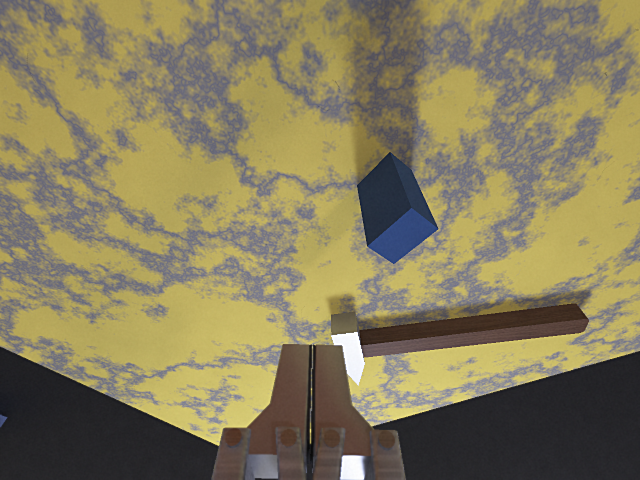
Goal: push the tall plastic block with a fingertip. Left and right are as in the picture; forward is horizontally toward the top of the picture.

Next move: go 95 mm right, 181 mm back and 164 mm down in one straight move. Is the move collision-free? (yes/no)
yes
